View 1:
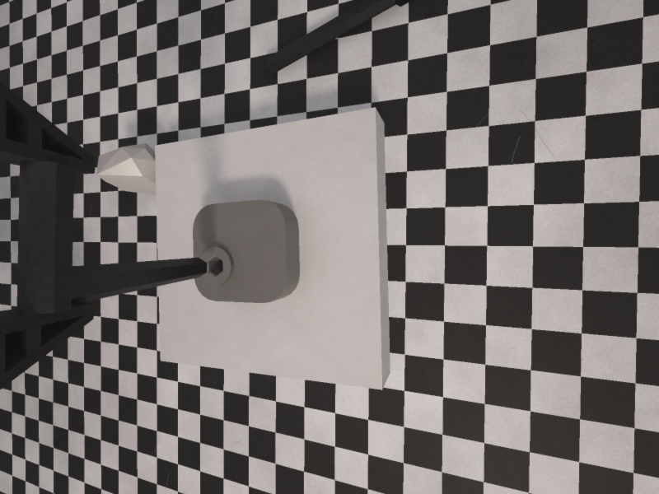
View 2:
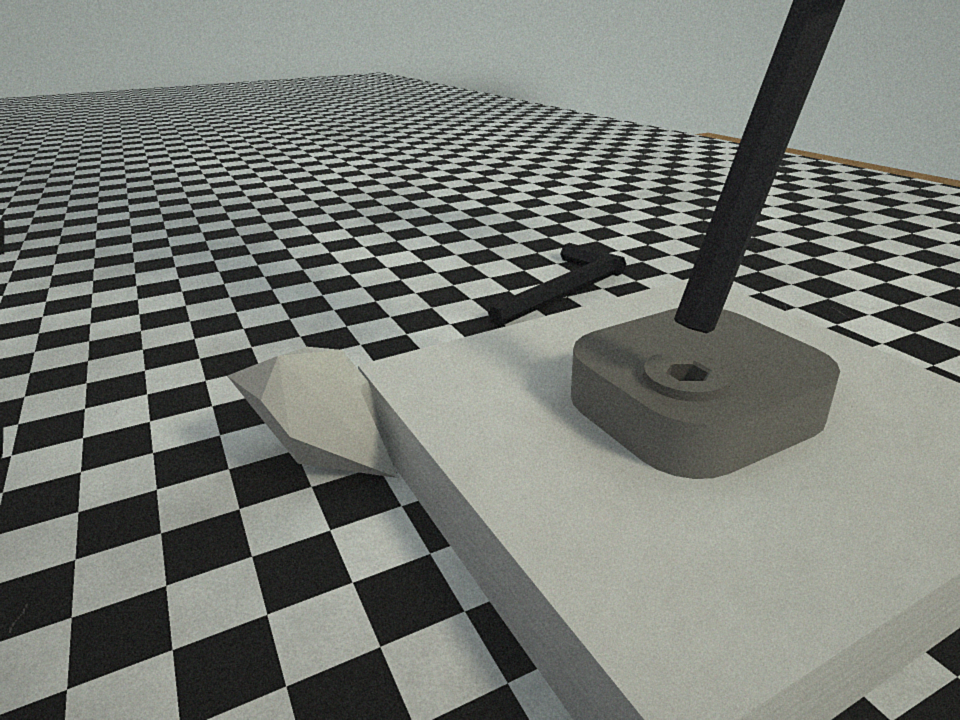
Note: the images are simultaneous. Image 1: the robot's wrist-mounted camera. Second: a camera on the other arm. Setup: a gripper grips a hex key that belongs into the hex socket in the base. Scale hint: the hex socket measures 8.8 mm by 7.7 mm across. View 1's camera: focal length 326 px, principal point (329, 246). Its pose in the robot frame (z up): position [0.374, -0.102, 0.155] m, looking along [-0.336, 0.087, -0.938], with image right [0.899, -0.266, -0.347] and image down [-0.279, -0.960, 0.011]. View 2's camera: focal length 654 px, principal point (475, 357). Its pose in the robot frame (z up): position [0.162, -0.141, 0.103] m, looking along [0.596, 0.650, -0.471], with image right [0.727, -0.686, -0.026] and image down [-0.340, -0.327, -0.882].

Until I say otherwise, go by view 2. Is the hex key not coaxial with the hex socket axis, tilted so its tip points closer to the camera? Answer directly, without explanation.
Yes

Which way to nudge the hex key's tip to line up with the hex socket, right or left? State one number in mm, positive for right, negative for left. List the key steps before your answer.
Tip at (693, 326), hex socket at (687, 370)
Gap along the axis ≈ 10.1 mm
Pushed straight in, it lands at (686, 370)
Its miss has a component of 0.2 px left
Scale that way ≈ 5.02 px/mm
Offset = 0.2 / 5.02 = 0.0 mm
So: 0.0

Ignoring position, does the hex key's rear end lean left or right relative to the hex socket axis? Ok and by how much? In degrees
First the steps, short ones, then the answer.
Tip at (693, 326)
50 mm back along its center line: (793, 66)
If it were straight, that would be at (732, 54)
The difference has a component of 66.0 px right
At about 6.26 px/mm, that's 66.0 / 6.26 = 10.5 mm
Its rear end leans asin(10.5 / 50) = 12° that way, so its tip points left
So: Right, 12°

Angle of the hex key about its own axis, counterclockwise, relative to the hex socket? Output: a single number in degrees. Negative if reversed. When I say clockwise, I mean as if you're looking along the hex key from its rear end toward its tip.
-2
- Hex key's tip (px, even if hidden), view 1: (198, 267)
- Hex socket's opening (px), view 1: (214, 265)
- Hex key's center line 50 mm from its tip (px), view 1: (119, 278)
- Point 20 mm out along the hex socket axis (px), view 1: (180, 269)
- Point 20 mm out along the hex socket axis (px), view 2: (700, 280)
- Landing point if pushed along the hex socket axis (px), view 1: (214, 265)

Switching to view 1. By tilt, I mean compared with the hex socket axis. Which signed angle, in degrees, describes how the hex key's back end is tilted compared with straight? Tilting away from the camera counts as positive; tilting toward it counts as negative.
-19°

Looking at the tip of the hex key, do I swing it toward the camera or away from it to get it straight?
Toward
